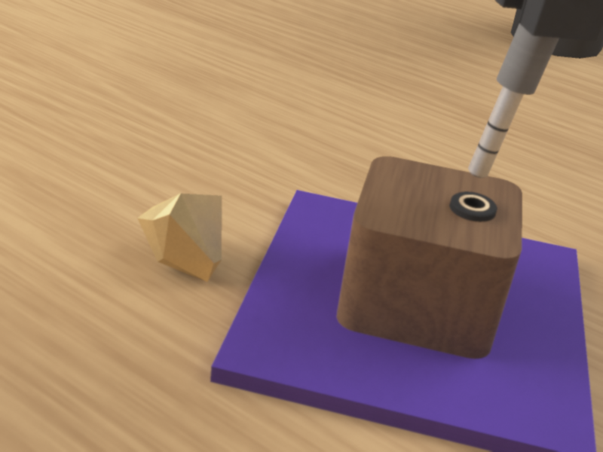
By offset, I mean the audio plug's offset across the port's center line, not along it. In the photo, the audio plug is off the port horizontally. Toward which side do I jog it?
The right side
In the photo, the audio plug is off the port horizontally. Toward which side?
The left side
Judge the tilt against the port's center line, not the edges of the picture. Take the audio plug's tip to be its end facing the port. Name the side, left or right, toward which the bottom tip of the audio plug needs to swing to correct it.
right
